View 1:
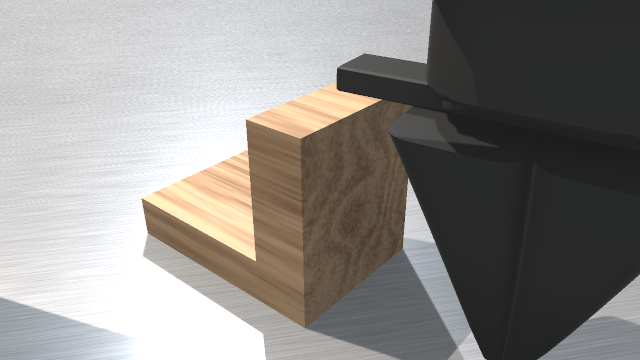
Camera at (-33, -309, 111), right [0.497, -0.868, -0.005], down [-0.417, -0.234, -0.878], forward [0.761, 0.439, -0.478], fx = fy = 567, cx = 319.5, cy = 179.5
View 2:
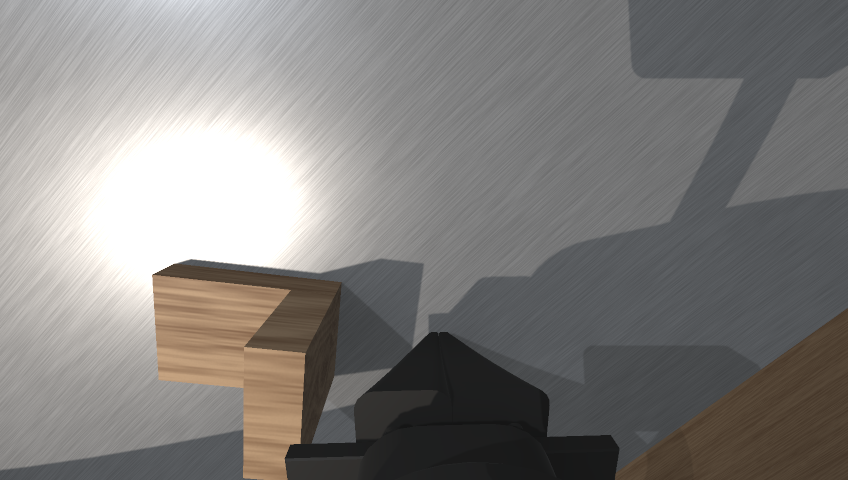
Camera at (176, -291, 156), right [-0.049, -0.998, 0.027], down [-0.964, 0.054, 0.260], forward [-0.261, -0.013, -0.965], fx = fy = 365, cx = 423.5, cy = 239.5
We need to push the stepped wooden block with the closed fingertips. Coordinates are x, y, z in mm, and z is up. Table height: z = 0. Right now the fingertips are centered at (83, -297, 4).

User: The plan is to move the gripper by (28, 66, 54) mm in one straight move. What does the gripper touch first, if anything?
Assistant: The stepped wooden block

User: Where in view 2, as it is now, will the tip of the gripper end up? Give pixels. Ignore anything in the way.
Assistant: (229, 374)

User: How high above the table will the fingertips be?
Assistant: 59 mm

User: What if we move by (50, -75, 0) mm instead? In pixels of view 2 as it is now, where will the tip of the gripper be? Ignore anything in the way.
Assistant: (605, 234)

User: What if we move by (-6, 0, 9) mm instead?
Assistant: (440, 367)

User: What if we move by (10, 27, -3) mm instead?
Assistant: (379, 326)
